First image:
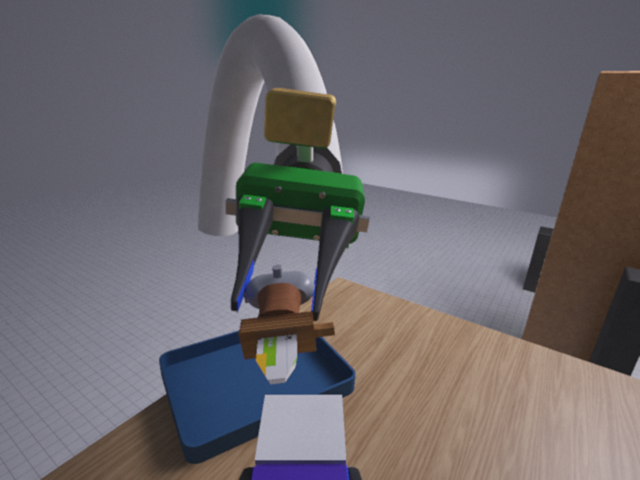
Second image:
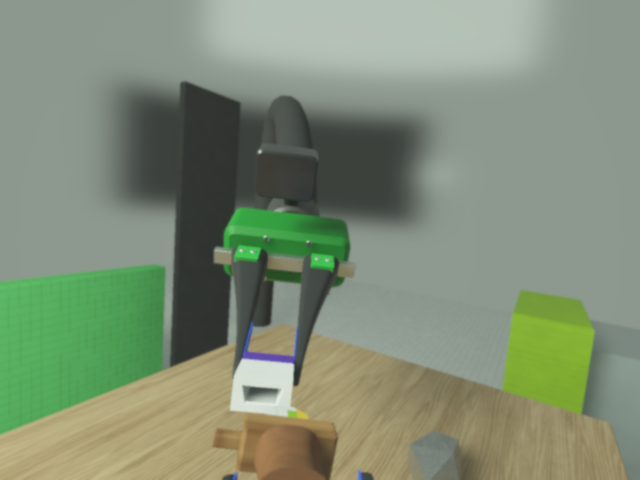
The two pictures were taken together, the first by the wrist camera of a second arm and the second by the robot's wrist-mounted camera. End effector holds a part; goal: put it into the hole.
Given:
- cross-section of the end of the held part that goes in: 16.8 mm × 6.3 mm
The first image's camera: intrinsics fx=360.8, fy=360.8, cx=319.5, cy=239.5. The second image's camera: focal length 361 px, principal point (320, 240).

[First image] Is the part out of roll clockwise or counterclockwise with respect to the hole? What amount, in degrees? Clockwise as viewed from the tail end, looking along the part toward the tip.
4° clockwise

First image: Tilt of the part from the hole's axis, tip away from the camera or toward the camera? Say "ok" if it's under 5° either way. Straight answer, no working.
ok

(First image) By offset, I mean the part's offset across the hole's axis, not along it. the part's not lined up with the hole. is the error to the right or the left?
to the left

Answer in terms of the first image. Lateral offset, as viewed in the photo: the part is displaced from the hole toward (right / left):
Left
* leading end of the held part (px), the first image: (277, 381)
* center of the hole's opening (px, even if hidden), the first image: (304, 410)
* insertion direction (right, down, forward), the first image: [0.00, 0.46, -0.89]
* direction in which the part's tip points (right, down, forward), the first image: [0.08, 0.44, -0.89]
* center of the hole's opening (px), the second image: (261, 395)
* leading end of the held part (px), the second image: (284, 409)
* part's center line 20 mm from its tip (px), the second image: (286, 435)
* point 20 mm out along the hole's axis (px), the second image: (256, 417)
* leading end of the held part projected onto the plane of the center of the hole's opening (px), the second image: (285, 396)
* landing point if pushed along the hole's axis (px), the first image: (273, 408)
